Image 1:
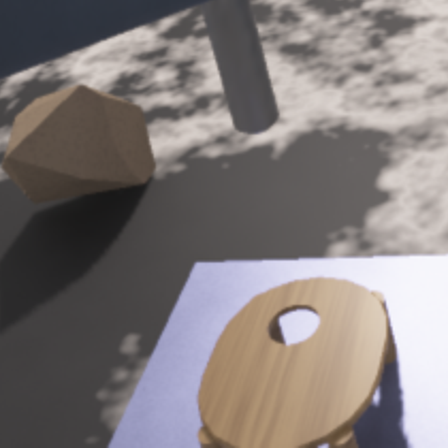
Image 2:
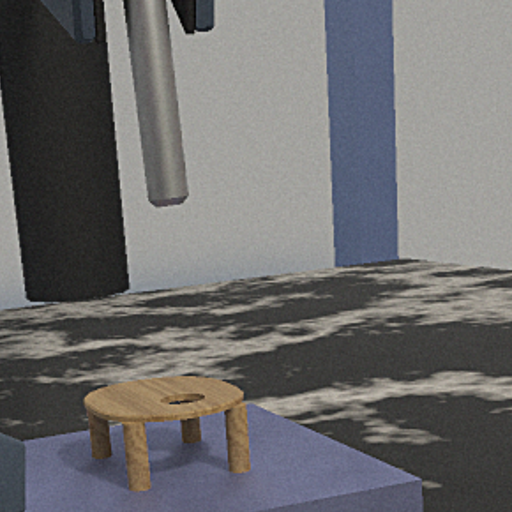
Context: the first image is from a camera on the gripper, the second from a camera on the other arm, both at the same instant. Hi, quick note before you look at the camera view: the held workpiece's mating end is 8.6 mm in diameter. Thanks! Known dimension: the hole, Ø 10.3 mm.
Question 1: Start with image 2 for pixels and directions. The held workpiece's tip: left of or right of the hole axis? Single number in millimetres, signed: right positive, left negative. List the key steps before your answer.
Lower end at (169, 205), hole at (182, 398)
Gap along the axis ≈ 43.0 mm
Pushed straight in, it lands at (185, 404)
Its miss has a component of 2.9 px right
Scale that way ≈ 4.45 px/mm
Offset = 2.9 / 4.45 = 0.7 mm
Final answer: +0.7
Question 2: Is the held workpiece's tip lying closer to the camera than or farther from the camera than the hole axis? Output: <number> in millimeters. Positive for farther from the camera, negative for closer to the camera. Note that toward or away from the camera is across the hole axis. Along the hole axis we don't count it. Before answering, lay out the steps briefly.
Image 2: lower end at (169, 205), hole at (182, 398)
Image 1: lower end at (257, 125), hole at (293, 323)
Let g be the gap along the axis, d the offset away from image 2's camera, and s the offset to the right in image 2
s ≈ 0.7 mm
In image 2 it looks 40.7 mm out along the axis: 0.98 g + 0.21 d = 40.7
In image 1 it looks 3.9 mm across the axis (right is positive): -0.71 d - 0.7 s = 3.9
Solving: g = 42.9 mm, d = -6.2 mm
Final answer: -6.2
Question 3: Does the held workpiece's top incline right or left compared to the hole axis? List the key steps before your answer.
Lower end at (169, 205)
30 mm back along its center line: (151, 54)
If it were straight, that would be at (156, 53)
The difference has a component of 5.7 px left
At about 4.93 px/mm, that's 5.7 / 4.93 = 1.2 mm
Its top leans asin(1.2 / 30) = 2° that way, so its lower end points right
Final answer: left
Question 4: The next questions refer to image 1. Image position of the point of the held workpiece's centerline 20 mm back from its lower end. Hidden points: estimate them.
(233, 34)
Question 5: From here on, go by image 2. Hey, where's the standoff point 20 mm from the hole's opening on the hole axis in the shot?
(175, 311)
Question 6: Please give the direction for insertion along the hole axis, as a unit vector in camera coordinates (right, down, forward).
[0.10, 0.96, 0.28]
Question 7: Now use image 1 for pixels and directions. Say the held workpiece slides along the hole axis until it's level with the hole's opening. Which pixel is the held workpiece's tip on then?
(307, 301)
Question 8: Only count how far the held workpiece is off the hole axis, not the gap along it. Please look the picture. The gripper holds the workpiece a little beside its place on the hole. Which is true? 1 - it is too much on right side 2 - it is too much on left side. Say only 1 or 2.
1
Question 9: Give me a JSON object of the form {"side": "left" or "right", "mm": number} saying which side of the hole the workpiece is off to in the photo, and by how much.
{"side": "right", "mm": 3.9}
